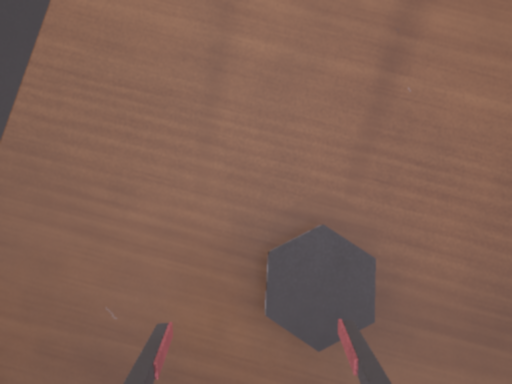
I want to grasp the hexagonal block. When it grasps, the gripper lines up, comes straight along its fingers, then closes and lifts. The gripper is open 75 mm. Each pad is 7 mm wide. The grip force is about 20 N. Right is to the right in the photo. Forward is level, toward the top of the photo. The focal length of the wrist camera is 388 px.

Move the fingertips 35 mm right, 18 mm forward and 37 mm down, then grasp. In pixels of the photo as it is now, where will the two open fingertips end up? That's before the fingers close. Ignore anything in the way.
(251, 281) and (386, 278)

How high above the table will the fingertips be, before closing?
9 mm

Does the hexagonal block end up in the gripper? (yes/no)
yes
